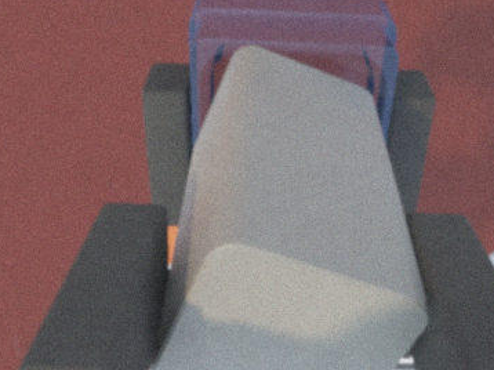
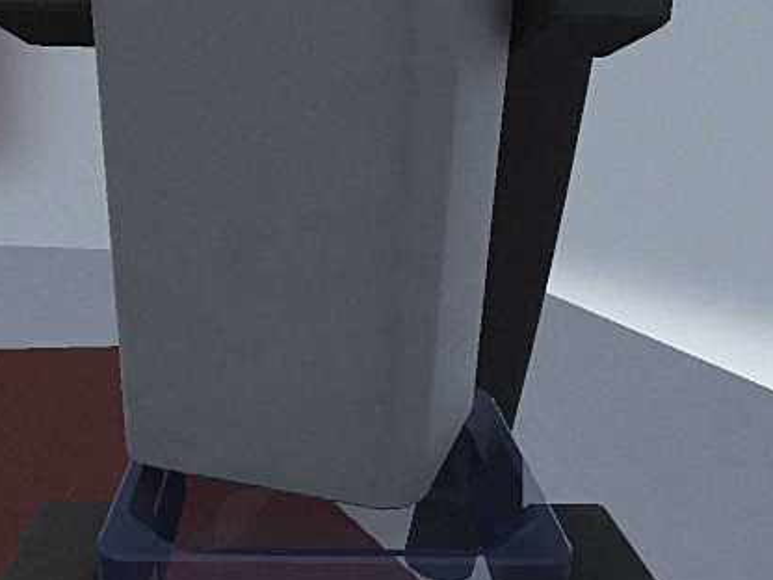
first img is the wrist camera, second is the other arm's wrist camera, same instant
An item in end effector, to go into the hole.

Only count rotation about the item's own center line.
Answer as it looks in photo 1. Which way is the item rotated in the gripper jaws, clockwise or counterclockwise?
Clockwise

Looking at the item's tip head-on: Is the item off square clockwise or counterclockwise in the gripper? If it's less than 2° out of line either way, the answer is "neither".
Counterclockwise

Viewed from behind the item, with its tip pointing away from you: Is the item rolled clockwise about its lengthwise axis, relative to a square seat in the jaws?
Yes

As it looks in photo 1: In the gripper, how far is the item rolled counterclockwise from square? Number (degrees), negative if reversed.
-21
